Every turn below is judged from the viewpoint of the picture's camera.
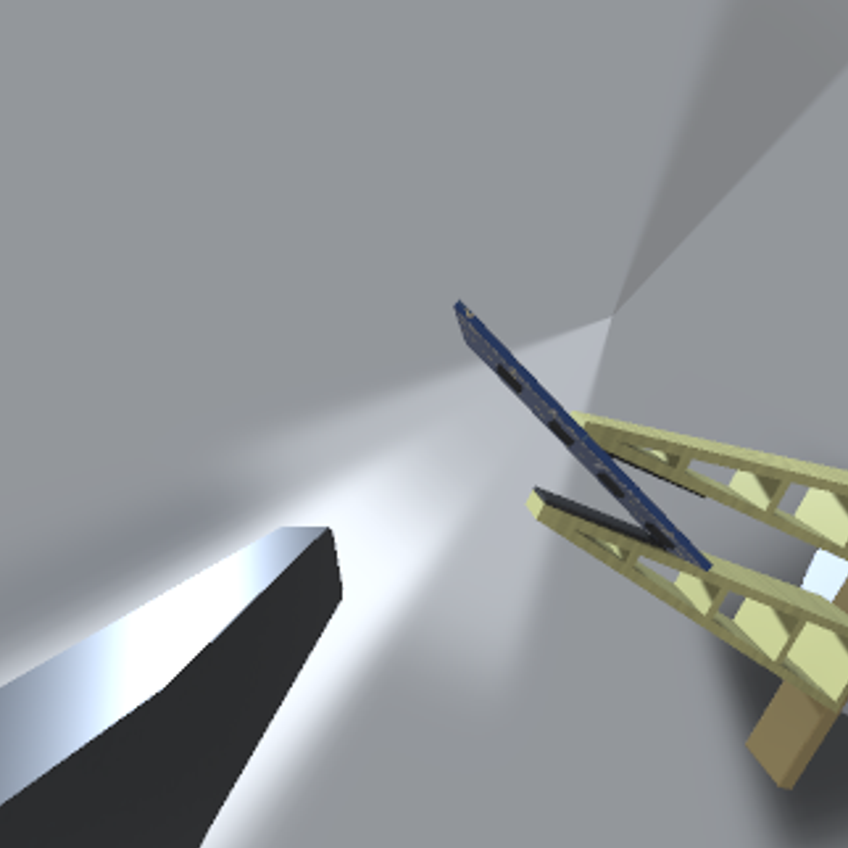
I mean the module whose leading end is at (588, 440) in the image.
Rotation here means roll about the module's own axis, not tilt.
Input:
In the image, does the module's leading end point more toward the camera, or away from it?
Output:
Toward
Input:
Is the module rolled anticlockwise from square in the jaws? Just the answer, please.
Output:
No
